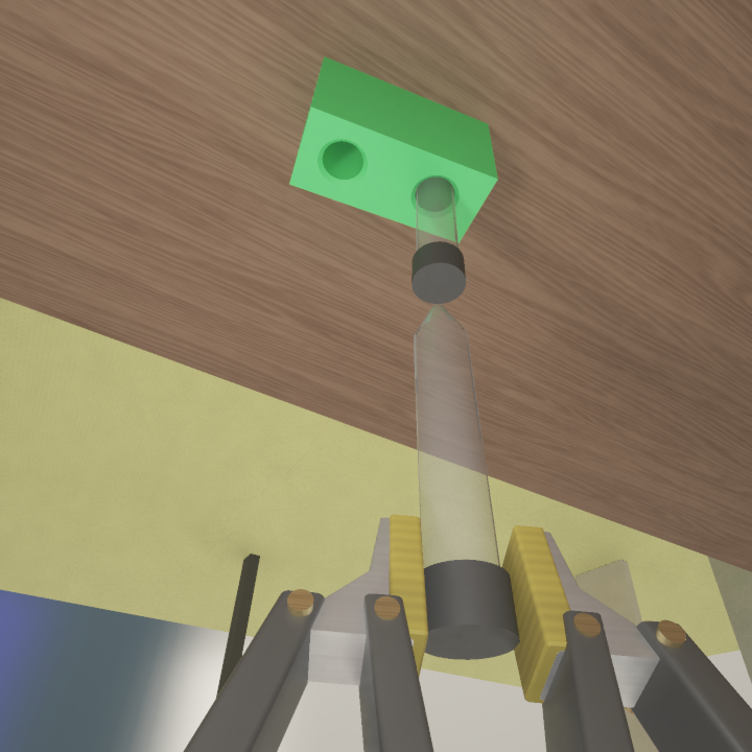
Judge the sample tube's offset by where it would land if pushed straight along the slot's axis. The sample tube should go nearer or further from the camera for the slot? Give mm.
Nearer, 2.4 mm.
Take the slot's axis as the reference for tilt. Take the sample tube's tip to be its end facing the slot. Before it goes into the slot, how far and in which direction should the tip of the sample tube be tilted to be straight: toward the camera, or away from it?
5° toward the camera
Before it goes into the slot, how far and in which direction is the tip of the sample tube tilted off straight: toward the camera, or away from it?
5° away from the camera
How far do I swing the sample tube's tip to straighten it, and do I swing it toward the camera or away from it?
5°, toward the camera
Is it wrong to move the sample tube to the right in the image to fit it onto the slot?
Yes
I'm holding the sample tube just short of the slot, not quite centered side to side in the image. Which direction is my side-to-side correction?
Leftward.
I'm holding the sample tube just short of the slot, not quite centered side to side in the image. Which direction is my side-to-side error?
Rightward.
